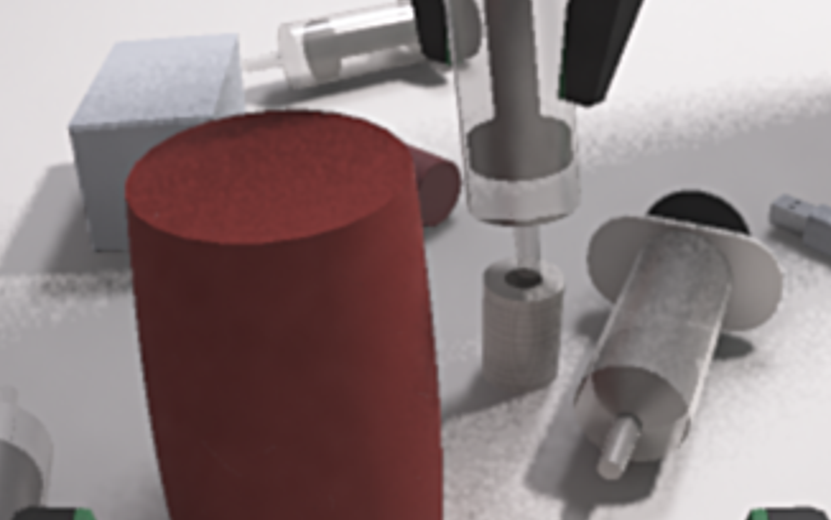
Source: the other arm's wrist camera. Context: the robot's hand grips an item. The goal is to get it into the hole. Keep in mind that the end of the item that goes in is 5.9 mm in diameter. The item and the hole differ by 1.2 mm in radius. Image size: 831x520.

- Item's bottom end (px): [529, 272]
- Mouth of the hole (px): [523, 278]
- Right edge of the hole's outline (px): [543, 279]
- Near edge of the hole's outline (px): [523, 289]
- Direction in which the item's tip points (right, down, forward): [0.11, 0.85, 0.51]
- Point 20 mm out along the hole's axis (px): [526, 196]
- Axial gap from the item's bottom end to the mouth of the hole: 0.4 mm
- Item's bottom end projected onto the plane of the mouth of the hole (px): [529, 274]
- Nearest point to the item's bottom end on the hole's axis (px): [523, 276]

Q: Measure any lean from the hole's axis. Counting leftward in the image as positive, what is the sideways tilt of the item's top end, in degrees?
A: 6°

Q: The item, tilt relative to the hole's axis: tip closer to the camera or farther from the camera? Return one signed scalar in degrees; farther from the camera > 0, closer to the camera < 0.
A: -4

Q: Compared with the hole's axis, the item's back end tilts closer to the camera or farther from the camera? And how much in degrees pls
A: Farther, 4°

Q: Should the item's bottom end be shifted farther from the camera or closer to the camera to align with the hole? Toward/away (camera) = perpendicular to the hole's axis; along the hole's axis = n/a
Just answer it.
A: Closer
